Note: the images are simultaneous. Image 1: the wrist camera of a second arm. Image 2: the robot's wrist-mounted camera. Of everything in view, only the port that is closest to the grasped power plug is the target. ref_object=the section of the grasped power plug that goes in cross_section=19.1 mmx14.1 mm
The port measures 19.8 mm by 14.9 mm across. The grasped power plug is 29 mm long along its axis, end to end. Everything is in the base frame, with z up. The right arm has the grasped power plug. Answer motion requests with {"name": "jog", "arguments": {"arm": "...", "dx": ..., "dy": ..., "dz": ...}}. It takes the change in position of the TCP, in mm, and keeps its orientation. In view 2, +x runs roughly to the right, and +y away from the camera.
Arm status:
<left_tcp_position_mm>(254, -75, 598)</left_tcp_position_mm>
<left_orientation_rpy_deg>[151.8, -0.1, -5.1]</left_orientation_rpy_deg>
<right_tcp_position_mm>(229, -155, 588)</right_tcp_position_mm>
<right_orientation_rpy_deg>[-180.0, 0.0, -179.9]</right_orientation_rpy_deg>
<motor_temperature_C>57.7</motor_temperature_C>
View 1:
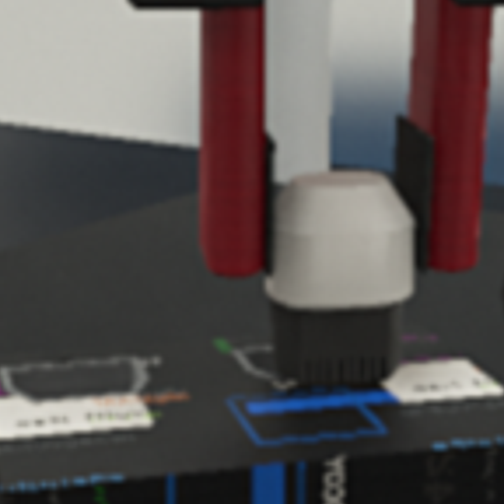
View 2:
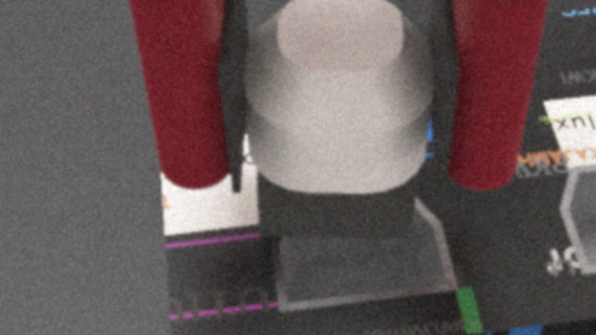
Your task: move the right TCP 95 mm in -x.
{"name": "jog", "arguments": {"arm": "right", "dx": -95, "dy": 0, "dz": 0}}
